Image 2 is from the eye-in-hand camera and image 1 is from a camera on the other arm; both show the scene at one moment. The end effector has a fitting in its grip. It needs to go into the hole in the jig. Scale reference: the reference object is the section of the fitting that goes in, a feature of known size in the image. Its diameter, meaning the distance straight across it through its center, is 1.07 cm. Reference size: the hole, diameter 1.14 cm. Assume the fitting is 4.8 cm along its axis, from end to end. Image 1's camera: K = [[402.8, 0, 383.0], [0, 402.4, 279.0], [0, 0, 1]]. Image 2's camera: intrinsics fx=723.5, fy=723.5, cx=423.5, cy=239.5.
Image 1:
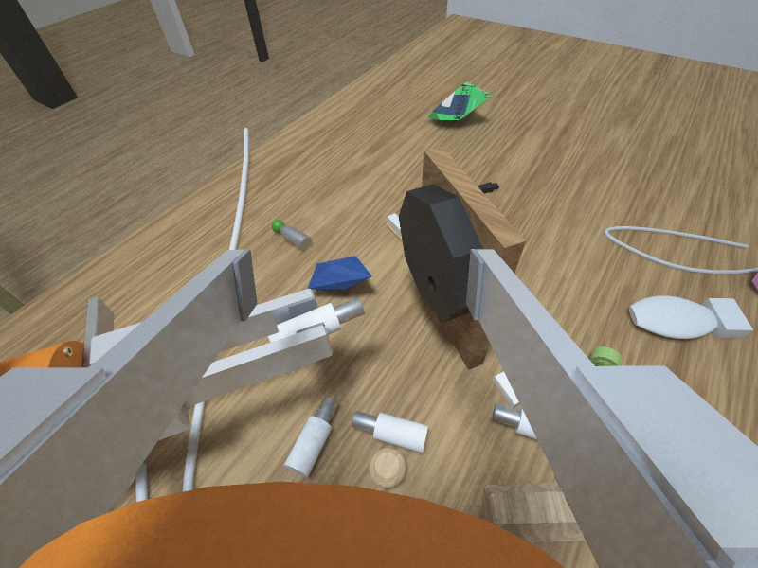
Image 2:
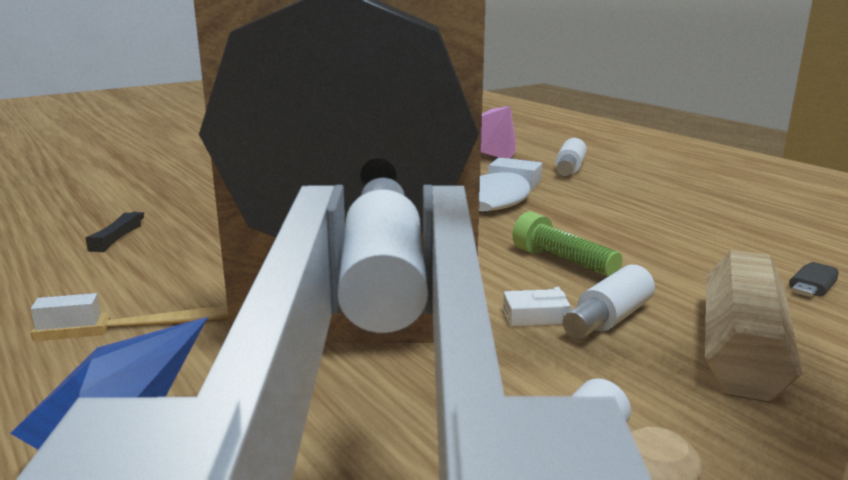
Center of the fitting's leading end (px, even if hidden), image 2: [382, 197]
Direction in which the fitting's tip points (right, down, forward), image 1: [0.91, -0.37, 0.19]
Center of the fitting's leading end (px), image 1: [361, 305]
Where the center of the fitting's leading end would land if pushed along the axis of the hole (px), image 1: [435, 280]
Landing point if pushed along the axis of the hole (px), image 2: [390, 148]
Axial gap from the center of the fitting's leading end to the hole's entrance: 48 mm
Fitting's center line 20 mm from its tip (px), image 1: [329, 318]
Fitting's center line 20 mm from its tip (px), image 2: [382, 231]
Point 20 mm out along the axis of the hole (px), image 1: [403, 294]
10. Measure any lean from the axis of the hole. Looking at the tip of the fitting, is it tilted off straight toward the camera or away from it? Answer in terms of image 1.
Toward
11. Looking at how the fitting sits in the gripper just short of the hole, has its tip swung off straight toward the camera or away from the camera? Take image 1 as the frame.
Its tip has swung 2° toward the camera.
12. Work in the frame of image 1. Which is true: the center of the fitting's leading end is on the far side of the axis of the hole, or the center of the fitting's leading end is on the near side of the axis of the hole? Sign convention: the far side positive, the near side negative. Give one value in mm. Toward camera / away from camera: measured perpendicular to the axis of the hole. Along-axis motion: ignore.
-9
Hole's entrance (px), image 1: [432, 284]
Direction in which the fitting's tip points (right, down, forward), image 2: [-0.05, -0.43, 0.90]
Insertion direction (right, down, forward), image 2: [-0.01, -0.37, 0.93]
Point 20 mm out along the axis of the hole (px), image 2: [374, 195]
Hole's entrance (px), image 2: [378, 175]
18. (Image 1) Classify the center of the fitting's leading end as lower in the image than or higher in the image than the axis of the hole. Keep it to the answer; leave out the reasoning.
Higher
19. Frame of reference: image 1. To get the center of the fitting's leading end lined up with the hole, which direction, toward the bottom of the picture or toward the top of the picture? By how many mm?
2 mm down
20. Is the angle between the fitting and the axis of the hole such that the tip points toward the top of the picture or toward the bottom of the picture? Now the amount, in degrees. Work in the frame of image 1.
4° up
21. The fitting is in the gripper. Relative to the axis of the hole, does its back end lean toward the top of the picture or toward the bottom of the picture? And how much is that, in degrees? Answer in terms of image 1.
4° down
